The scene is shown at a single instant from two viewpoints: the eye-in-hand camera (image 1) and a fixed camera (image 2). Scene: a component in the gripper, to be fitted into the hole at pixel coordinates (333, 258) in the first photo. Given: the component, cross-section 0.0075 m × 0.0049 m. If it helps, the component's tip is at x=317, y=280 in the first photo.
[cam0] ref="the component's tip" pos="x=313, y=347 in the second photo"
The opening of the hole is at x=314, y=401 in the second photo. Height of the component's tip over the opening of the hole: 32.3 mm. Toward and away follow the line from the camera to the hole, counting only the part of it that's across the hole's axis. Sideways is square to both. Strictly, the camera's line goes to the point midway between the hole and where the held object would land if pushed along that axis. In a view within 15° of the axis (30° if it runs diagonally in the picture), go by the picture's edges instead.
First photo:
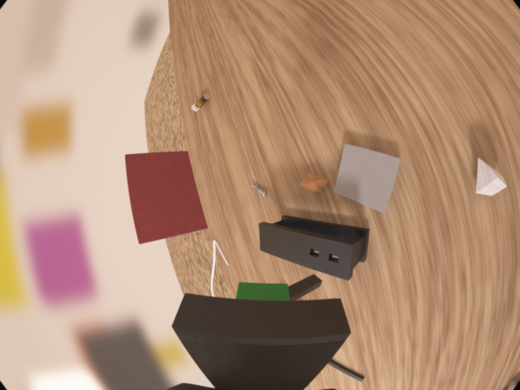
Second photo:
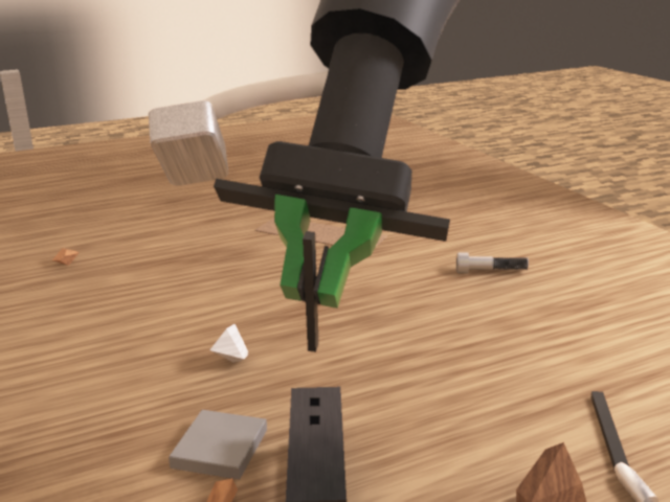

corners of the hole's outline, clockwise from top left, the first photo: x=328, y=253, x=338, y=256, x=337, y=262, x=328, y=260
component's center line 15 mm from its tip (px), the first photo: x=298, y=289
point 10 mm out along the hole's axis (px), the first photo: x=326, y=263
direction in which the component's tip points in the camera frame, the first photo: [0.85, -0.11, 0.52]
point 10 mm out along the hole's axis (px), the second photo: x=314, y=387
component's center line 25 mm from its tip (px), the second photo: x=311, y=312
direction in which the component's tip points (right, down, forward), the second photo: [0.01, 0.82, 0.57]
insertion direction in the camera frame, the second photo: [0.01, 0.91, 0.41]
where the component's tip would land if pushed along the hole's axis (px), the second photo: x=314, y=395
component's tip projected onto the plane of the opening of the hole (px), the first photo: x=340, y=260

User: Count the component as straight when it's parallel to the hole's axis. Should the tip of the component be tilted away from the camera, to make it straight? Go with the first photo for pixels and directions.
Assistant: Yes

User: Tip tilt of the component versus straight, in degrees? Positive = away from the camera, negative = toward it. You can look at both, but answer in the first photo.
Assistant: -7°

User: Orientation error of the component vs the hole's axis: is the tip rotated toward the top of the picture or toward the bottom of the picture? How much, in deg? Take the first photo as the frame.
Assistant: down, 8 deg

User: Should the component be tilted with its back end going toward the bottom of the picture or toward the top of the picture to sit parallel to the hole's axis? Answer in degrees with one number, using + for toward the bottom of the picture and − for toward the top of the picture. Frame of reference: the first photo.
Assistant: +8

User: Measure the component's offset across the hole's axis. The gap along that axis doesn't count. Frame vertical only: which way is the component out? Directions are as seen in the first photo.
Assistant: Toward the bottom

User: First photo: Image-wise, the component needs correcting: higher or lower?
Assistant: Higher

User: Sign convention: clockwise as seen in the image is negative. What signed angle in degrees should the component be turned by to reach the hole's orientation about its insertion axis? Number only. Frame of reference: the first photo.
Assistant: 13

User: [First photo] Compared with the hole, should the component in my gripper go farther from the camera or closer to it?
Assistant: It should go farther from the camera.

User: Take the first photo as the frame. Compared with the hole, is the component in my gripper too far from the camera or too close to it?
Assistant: It's too close to the camera.
